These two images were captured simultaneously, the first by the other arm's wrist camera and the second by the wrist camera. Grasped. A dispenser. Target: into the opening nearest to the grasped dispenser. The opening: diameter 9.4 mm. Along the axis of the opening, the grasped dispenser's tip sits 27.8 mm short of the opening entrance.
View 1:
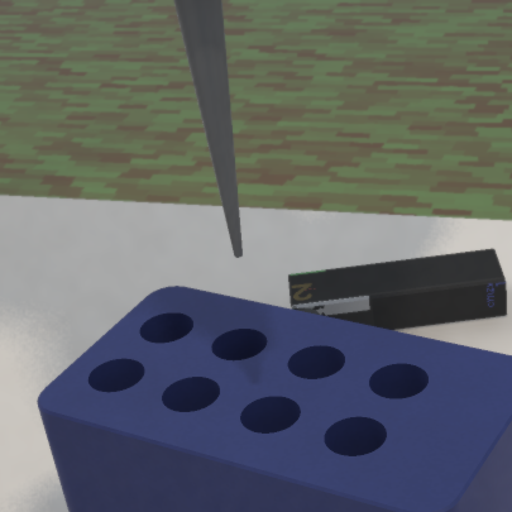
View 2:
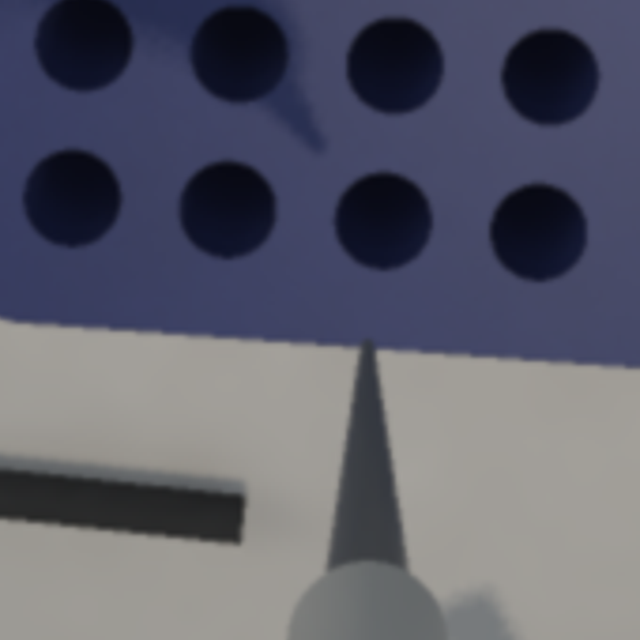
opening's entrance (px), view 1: (270, 414)
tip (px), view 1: (238, 255)
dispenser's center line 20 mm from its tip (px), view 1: (218, 125)
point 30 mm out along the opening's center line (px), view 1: (243, 245)
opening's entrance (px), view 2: (383, 221)
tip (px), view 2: (367, 346)
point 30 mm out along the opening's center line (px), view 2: (384, 367)
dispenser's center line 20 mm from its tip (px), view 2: (367, 474)
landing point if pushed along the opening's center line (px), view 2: (368, 214)
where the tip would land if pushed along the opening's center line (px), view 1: (264, 410)

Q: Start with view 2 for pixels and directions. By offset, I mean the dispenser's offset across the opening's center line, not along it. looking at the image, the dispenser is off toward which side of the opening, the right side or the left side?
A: the left side

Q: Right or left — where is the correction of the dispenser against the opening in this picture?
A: Right

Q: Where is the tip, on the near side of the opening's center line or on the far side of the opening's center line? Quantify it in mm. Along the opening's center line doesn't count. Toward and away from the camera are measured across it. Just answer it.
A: near side, 0.6 mm

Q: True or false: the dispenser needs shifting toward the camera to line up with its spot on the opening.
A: False

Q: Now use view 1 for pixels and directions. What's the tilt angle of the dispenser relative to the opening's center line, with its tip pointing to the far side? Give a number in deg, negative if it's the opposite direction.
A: 0.1

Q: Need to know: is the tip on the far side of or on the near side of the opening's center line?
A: far side

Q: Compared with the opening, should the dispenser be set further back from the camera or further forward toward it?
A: Further forward

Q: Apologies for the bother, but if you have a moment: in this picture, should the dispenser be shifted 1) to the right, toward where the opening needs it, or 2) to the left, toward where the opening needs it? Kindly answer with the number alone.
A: 1

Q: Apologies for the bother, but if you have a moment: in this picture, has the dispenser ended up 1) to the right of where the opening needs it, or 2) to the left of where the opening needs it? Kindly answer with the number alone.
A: 2
